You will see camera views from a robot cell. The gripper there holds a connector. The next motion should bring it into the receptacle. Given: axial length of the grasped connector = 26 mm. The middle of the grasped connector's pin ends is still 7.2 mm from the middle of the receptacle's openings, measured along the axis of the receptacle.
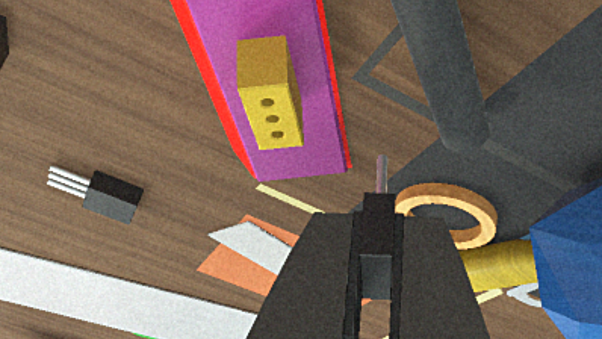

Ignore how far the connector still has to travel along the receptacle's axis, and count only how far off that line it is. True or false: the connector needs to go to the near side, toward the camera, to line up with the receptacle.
True
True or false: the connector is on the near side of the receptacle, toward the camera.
False
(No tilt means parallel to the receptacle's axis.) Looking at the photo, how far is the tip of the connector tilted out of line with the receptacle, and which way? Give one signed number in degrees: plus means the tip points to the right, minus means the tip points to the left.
8°
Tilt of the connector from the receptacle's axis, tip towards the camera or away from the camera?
away
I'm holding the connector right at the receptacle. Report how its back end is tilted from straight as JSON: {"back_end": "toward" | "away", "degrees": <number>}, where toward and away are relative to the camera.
{"back_end": "toward", "degrees": 6}
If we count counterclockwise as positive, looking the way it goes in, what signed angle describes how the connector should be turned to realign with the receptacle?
4°
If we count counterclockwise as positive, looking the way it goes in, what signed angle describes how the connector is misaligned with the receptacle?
-4°
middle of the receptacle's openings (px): (272, 120)
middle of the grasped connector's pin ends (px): (382, 173)
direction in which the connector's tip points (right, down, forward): [0.02, -0.85, 0.53]
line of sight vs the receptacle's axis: 52°
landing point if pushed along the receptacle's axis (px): (379, 144)
